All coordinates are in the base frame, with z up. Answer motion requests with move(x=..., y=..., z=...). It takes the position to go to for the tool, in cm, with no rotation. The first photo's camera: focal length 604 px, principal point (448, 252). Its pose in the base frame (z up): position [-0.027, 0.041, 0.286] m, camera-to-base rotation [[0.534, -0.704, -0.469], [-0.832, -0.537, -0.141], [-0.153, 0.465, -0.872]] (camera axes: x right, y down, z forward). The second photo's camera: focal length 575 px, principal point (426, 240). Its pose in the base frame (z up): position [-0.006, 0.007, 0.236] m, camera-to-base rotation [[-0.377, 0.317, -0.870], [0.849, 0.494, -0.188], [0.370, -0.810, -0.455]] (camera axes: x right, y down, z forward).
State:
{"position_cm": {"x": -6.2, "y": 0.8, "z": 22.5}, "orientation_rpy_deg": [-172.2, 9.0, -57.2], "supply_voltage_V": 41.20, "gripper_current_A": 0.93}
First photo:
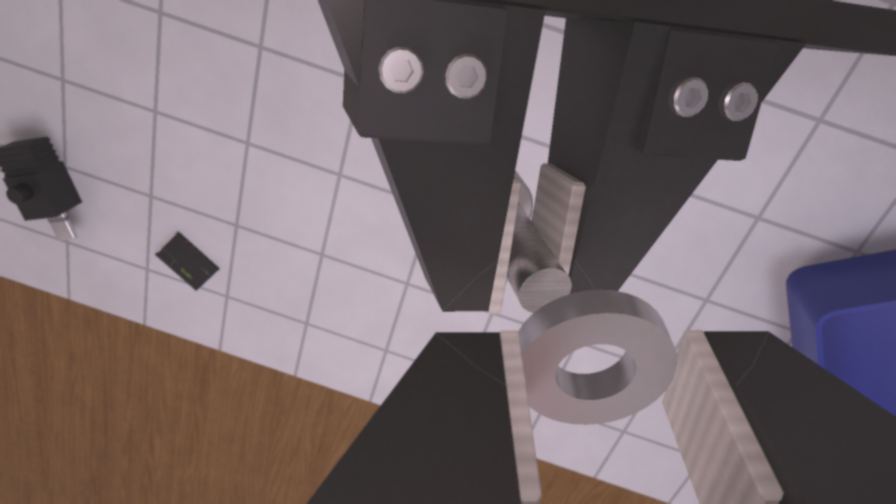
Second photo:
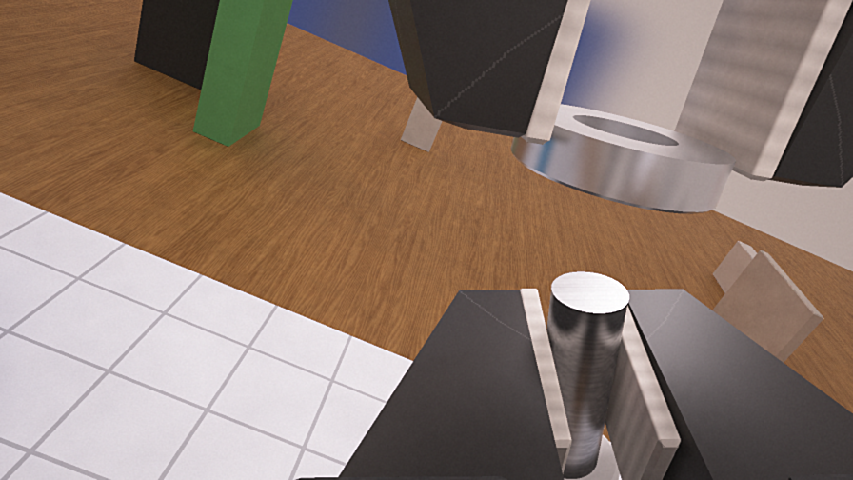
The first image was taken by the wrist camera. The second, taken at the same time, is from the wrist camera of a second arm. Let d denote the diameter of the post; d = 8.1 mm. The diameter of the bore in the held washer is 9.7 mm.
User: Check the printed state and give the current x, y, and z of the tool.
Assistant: {"x": -6.2, "y": 0.8, "z": 22.5}

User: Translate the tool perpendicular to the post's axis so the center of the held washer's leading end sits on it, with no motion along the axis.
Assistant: move(x=-6.3, y=0.8, z=22.5)

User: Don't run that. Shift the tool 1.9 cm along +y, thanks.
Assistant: move(x=-6.2, y=2.7, z=22.5)
